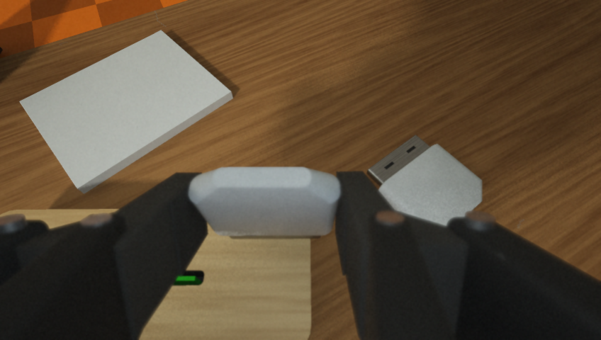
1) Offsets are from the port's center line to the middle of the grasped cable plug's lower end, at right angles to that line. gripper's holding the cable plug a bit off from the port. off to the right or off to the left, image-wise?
to the right
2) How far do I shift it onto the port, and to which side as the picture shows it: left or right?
39.9 mm to the left
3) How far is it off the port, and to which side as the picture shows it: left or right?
39.9 mm to the right
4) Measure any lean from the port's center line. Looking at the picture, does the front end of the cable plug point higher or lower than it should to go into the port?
higher
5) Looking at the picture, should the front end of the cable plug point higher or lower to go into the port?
lower
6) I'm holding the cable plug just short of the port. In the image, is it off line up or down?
up
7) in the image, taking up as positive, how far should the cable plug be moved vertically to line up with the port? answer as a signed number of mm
-13.7 mm
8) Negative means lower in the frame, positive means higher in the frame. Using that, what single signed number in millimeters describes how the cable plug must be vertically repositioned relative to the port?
-13.7 mm
